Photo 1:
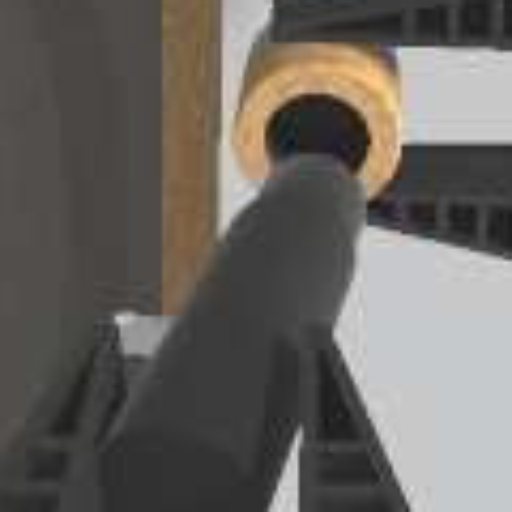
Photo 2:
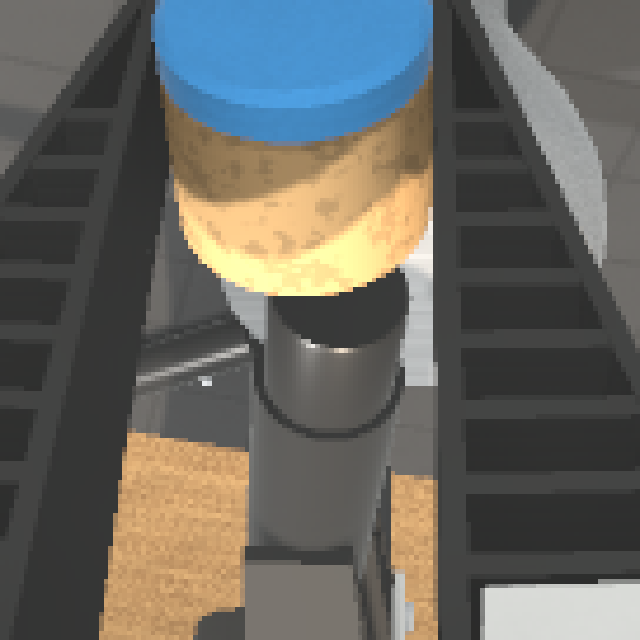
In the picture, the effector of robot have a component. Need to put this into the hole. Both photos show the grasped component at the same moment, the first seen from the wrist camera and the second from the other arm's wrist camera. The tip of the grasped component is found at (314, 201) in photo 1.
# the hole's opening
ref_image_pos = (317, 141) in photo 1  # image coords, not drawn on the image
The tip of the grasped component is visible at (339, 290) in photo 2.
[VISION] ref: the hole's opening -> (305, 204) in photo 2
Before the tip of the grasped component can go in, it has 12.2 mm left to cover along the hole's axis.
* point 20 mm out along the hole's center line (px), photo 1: (311, 212)
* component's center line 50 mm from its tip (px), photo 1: (225, 391)
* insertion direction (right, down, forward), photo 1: [0.05, -0.56, 0.83]
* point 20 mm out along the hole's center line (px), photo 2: (316, 338)
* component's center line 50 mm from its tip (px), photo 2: (313, 497)
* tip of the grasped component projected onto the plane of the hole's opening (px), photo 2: (335, 205)
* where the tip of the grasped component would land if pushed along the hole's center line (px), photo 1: (317, 158)

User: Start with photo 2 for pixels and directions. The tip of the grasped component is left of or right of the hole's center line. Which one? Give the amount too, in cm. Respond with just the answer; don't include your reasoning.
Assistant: right, 0.28 cm

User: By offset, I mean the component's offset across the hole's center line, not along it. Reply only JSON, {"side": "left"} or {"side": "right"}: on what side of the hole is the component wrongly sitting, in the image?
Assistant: {"side": "right"}

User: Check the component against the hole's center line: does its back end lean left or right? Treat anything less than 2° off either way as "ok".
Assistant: left

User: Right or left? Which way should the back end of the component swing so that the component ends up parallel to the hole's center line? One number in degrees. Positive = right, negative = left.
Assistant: 6

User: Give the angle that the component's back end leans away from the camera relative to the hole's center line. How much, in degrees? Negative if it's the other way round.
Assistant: 9

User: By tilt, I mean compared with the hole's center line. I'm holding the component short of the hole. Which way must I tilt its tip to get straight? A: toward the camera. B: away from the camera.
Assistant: B
